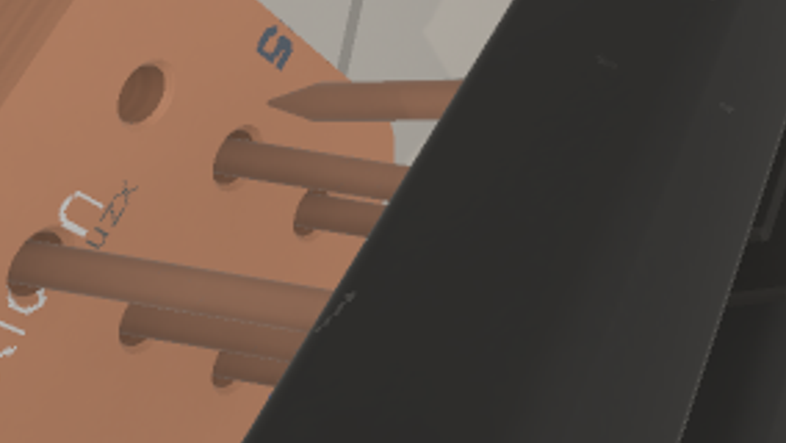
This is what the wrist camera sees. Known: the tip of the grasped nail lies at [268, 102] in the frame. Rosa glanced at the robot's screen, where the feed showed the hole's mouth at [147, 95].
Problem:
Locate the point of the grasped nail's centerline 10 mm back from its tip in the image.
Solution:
[376, 101]
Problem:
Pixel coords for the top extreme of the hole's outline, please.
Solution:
[158, 65]
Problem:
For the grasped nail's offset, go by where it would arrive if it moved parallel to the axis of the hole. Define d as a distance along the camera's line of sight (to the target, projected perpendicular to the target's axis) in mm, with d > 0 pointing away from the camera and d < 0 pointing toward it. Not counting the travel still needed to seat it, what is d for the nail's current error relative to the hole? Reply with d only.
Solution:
1.4
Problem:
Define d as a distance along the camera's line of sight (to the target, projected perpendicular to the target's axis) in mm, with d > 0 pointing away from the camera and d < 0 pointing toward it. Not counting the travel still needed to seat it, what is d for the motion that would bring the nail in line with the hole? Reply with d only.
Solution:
-1.4
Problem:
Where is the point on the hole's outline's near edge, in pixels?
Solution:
[125, 91]
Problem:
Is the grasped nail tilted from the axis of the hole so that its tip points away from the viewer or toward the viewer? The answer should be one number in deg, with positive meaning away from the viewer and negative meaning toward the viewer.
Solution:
9
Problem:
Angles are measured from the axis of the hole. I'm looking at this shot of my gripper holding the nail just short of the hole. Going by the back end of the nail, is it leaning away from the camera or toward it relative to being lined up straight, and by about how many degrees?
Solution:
Toward the camera, 9°
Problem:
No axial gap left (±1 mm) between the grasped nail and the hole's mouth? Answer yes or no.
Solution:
No
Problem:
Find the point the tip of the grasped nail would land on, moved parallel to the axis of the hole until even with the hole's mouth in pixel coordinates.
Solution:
[163, 86]
